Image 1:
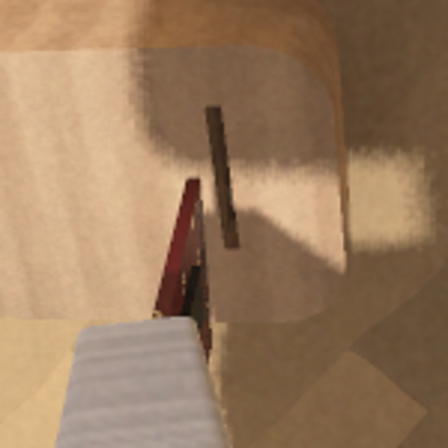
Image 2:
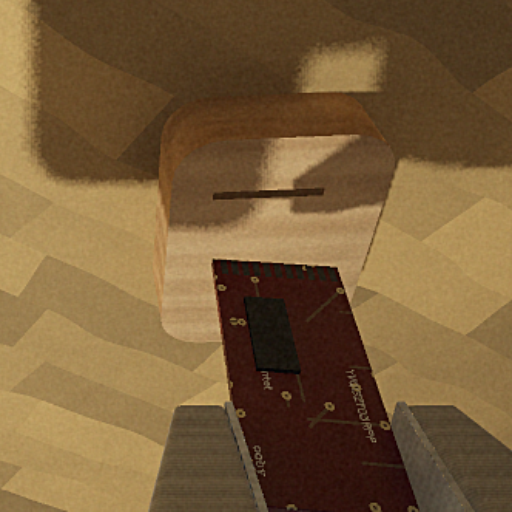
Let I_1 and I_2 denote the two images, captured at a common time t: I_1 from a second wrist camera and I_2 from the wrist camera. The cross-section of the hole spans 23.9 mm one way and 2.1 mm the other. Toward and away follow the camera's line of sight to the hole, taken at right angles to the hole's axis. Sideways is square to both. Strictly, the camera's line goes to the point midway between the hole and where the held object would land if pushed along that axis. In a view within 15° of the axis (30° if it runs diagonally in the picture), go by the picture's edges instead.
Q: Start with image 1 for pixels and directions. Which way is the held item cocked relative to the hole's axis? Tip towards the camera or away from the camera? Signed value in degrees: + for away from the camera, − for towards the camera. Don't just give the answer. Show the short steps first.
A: Tip at (200, 262)
10 mm back along its center line: (188, 318)
If it were straight, that would be at (188, 325)
The difference has a component of 6.5 px towards the camera
At about 6.48 px/mm, that's 6.5 / 6.48 = 1.0 mm
Its tail end leans asin(1.0 / 10) = 6° that way, so its tip points away from the camera
So: 6
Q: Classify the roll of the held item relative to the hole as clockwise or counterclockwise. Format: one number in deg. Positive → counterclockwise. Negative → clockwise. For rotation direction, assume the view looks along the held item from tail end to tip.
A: -3
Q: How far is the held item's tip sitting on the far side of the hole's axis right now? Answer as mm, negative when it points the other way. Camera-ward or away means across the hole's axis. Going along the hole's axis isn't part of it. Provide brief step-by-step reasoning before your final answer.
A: Image 1: tip at (200, 262), hole at (223, 180)
Image 2: tip at (273, 264), hole at (268, 194)
Let g be the gap along the axis, d the offset away from image 1's camera, and s the offset to the right in image 1
s ≈ -1.0 mm
In image 1 it looks 9.7 mm out along the axis: 0.64 g + 0.77 d = 9.7
In image 2 it looks -4.2 mm across the axis (right is positive): 0.78 d + 0.62 s = -4.2
Solving: g = 20.7 mm, d = -4.6 mm
So: -4.6
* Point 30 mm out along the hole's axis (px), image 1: (193, 351)
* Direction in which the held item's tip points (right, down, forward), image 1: [0.16, -0.45, 0.88]
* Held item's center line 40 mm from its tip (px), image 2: (321, 468)
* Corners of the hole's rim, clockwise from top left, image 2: (213, 192), (325, 187), (323, 195), (212, 200)
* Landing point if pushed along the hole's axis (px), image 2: (247, 194)
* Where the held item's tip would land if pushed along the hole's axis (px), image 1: (220, 152)
